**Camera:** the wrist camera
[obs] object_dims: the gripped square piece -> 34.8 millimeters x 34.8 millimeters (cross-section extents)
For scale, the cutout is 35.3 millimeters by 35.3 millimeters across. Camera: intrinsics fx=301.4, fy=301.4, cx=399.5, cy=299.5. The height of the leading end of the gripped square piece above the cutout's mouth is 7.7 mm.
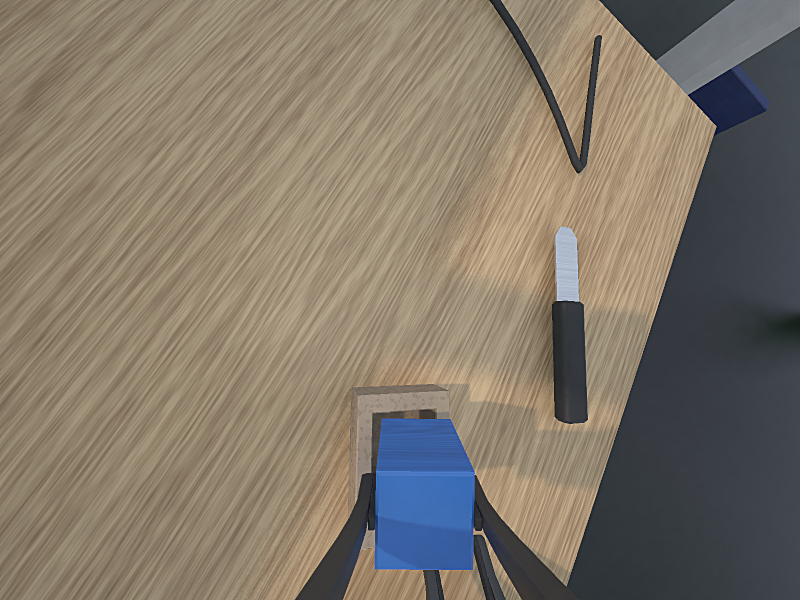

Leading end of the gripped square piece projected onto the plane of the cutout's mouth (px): [410, 446]
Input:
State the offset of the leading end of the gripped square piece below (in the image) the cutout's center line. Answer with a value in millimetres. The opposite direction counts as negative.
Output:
1
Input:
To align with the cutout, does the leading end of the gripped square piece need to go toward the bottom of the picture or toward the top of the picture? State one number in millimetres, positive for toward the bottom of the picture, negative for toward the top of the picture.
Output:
-1
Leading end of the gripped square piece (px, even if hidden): [415, 451]
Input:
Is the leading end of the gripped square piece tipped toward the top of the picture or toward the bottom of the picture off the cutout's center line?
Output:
Up
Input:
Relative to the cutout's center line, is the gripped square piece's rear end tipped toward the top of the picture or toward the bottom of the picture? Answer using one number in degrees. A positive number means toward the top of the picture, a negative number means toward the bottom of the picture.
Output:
-6
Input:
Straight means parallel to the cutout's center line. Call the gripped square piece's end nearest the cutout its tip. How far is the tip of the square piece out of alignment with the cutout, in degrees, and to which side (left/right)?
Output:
17 degrees, right
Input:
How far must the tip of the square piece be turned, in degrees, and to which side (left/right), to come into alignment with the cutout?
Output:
17 degrees, left
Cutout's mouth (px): [405, 445]
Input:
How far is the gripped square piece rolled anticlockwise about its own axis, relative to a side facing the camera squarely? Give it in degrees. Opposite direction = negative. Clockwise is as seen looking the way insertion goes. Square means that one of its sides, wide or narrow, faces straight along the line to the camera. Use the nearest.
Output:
-8
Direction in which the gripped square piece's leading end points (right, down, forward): [-0.02, -0.01, 1.00]
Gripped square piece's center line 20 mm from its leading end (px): [418, 474]
